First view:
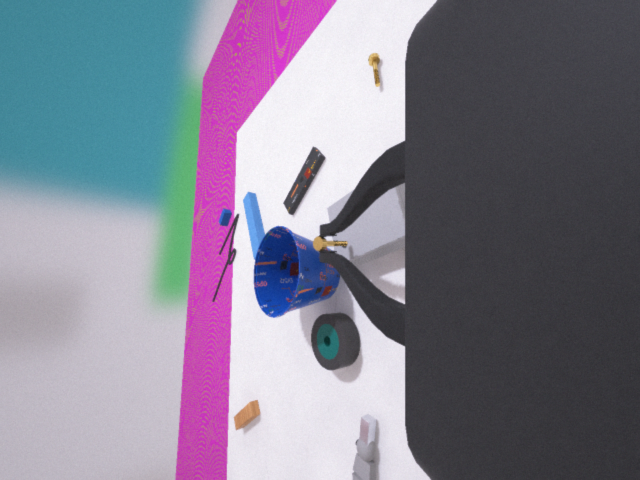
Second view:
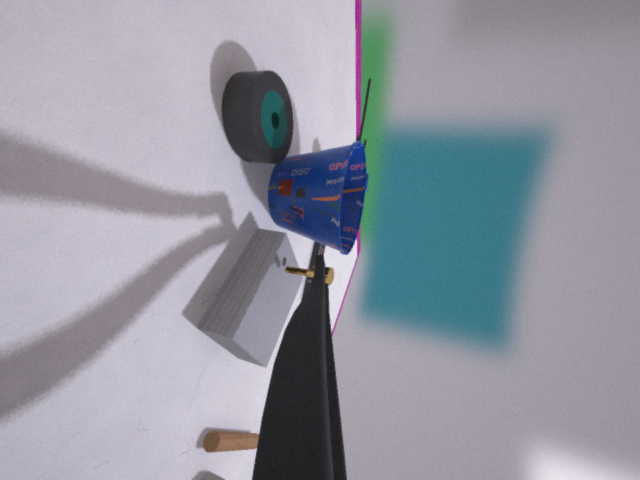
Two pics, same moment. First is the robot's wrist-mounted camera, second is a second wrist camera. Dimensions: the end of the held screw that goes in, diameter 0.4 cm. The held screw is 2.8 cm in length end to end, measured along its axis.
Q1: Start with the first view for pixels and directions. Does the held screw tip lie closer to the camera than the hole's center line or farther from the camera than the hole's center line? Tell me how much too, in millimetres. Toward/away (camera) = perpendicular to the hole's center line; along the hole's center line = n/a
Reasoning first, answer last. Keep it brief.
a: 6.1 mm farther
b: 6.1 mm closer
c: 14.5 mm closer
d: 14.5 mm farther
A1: The first view: tip at x=345, y=243, hole at x=344, y=245
The second view: tip at x=286, y=269, hole at x=284, y=261
Let g be the gap along the axis, d the offset away from the first view's camera, and s the offset downward in the first view
s ≈ -1.4 mm
In the first view it looks -1.1 mm out along the axis: 0.72 g + 0.7 d = -1.1
In the second view it looks 4.4 mm across the axis (down is positive): -0.53 d - 0.85 s = 4.4
Solving: g = 4.4 mm, d = -6.1 mm
Answer: b

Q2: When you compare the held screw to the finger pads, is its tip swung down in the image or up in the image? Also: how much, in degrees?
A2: 0°

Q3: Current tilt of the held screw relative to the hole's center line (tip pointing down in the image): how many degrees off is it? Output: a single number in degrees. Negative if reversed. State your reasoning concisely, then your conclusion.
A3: Tip at x=345, y=243
20 mm back along its center line: x=326, y=243
If it were straight, that would be at x=325, y=240
The difference has a component of 3.1 px down in the image
At about 1.48 px/mm, that's 3.1 / 1.48 = 2.1 mm
Its tail end leans asin(2.1 / 20) = 6° that way, so its tip points up in the image
Answer: -6

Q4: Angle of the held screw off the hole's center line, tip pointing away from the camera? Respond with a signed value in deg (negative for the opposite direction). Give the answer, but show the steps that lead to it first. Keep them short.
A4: If it were straight, the held screw would be seen about 46° from end-on
It's seen about 40° from end-on
Its tail end leans 46 - 40 = 6° closer to the camera, so its tip points farther from the camera
Answer: 6

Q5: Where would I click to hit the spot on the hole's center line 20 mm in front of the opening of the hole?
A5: x=323, y=242

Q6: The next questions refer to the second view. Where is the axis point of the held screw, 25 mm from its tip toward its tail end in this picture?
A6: x=325, y=275

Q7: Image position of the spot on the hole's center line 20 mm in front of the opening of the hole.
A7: x=315, y=267

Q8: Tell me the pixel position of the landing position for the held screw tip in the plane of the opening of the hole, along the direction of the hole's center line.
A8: x=280, y=268

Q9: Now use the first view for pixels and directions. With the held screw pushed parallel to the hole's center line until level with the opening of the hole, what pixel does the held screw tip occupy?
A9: x=349, y=244
